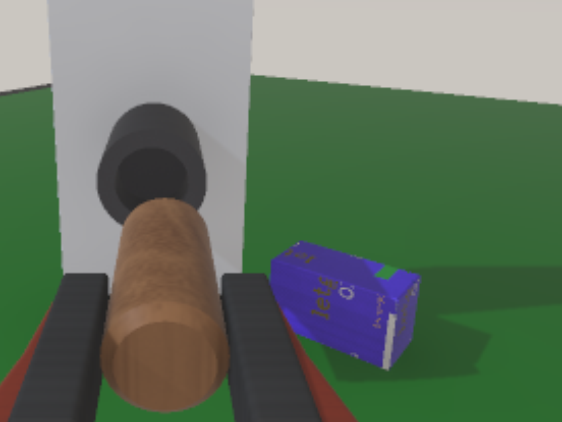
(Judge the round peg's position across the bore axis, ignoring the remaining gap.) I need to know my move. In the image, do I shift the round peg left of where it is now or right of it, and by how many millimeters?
Left of it, 3.5 mm
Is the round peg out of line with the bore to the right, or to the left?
right
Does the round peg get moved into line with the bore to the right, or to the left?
left
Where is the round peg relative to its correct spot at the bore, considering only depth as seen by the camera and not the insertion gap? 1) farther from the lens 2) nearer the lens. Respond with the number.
1
